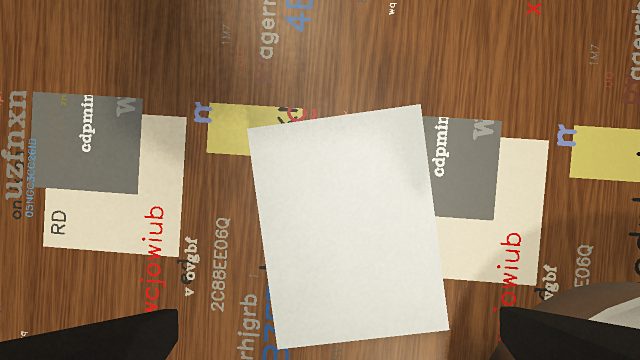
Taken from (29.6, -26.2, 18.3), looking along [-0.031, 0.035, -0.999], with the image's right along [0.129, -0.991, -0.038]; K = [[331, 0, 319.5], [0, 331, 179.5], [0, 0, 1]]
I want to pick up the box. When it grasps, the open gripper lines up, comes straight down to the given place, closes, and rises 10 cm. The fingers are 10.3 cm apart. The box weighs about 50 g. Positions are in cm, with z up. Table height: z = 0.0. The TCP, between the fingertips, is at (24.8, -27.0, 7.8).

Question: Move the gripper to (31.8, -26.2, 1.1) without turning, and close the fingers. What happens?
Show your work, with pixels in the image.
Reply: Open fingertips: (239, 132) and (438, 126)
Their height above the table: 1.1 cm
Way in: clear.
The fingers overlap it by 1.1 cm from their tips.
Width at the pads: 8.5 cm
Once gripped, the pads press on it head-on.
Weight: about 50 g
Center of mass: (346, 225), 5.1 cm horizontally from the middle of where it's gripped
The pads can hold that.
Answer: It's held firmly, and lifts cleanly.

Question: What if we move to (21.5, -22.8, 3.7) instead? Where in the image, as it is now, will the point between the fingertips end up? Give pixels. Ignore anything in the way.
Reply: (233, 341)

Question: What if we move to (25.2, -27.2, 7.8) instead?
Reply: (344, 312)
